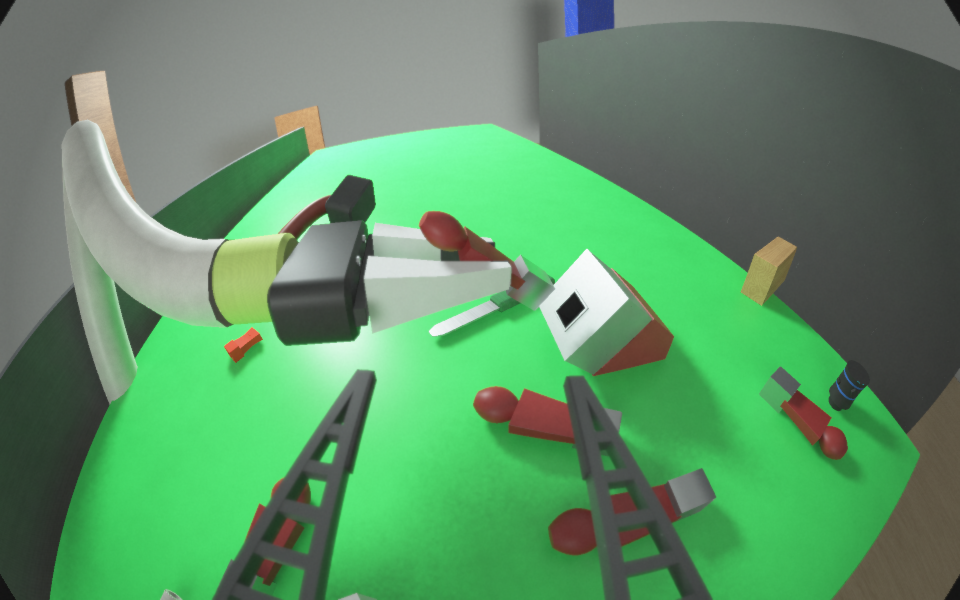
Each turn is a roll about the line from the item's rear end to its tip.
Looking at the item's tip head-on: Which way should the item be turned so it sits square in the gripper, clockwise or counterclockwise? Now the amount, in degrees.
6° clockwise

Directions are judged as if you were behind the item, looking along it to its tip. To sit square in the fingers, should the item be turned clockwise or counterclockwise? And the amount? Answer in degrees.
6° counterclockwise
